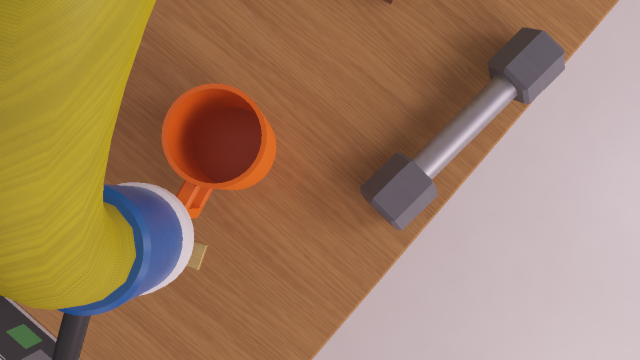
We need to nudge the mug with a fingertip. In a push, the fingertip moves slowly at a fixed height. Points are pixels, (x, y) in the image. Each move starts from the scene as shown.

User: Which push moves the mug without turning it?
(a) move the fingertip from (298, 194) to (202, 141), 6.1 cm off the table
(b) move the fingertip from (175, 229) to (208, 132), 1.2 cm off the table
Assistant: (a)

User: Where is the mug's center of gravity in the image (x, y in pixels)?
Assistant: (221, 149)

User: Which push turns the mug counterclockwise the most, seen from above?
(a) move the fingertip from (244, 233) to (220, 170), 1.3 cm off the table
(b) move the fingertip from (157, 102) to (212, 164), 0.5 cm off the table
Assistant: (b)
